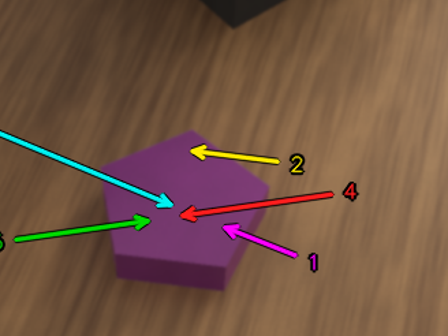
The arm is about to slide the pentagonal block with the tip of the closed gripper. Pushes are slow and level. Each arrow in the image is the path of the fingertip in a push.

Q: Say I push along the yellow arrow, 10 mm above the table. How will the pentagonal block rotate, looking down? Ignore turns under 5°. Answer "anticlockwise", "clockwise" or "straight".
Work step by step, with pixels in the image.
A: The push goes from (277, 161) to (193, 151).
In the image, it goes mostly left.
The center of mass is at (180, 211).
The push's line passes above the center of mass.
Pushing left, above the center of mass, turns it counterclockwise.
Answer: anticlockwise
